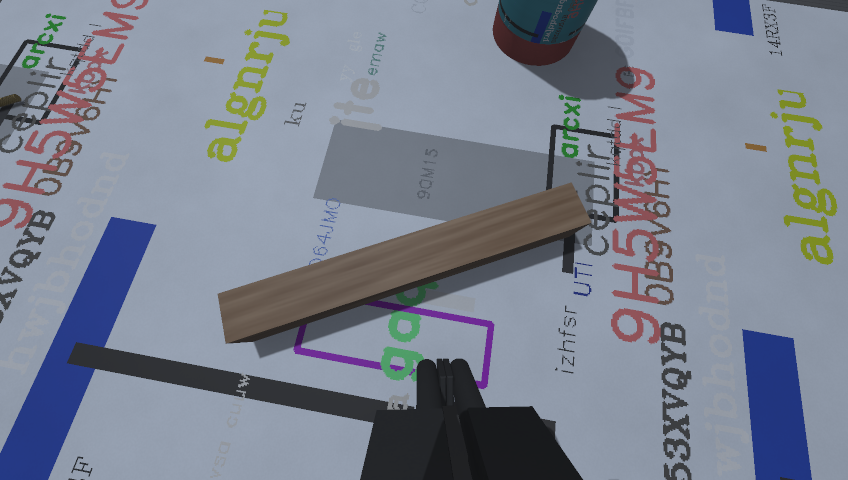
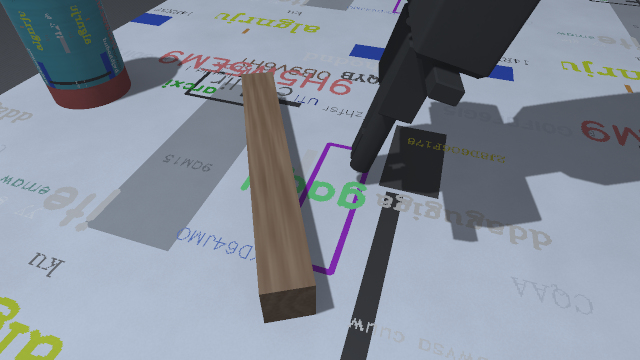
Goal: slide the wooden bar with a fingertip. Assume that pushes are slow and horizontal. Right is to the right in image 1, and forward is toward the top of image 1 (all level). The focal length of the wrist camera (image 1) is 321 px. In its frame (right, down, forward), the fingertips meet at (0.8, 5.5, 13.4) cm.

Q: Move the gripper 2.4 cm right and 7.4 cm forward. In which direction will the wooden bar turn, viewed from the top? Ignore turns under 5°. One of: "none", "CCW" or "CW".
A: CCW

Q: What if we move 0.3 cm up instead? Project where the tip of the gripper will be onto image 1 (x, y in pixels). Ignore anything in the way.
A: (443, 371)

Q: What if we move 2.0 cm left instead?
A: (394, 371)

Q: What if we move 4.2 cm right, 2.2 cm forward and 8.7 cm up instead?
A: (708, 296)

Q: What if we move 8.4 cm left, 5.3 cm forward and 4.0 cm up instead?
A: (200, 218)

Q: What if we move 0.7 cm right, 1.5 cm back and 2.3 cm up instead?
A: (467, 427)
